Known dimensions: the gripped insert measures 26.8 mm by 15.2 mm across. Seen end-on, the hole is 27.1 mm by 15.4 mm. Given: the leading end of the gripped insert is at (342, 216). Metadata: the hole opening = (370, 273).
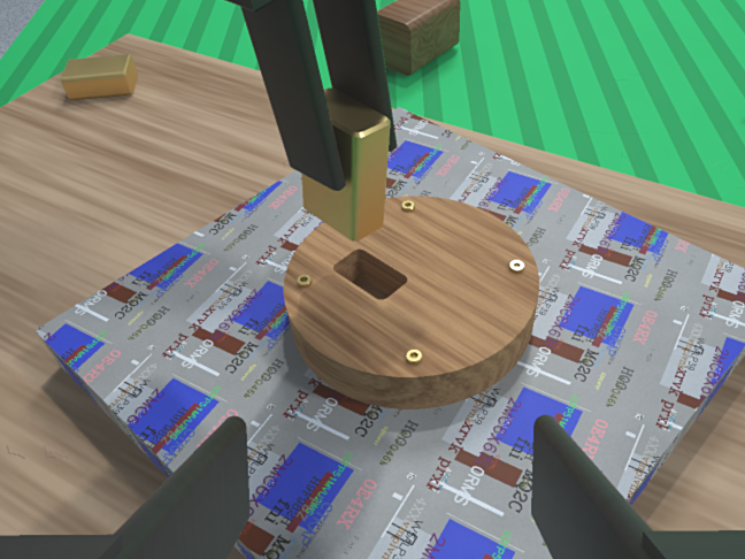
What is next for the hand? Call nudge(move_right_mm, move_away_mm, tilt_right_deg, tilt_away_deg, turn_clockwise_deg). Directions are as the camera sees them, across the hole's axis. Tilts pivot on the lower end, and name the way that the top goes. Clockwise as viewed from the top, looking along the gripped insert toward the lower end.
nudge(7.1, -0.4, -7, -2, 0)
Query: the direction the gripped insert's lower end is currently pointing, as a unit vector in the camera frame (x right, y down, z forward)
[-0.08, 0.67, 0.74]
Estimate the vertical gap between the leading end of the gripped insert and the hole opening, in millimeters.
27.3 mm
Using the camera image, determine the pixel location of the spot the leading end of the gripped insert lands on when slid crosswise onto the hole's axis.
(363, 215)
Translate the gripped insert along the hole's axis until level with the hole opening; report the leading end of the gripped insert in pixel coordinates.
(351, 275)
